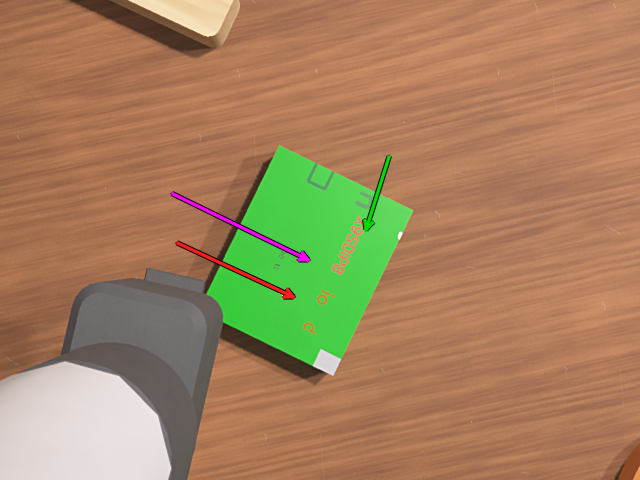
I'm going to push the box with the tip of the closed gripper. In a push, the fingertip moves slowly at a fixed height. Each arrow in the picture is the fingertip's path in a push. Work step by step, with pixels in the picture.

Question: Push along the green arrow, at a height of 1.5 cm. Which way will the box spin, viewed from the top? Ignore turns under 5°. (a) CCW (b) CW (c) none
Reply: Center of mass: (306, 260)
Path: (389, 156) to (366, 229)
Looking along the push, its line passes 2.3 cm left of the center of mass.
Pushing on the left turns it clockwise.
Answer: b
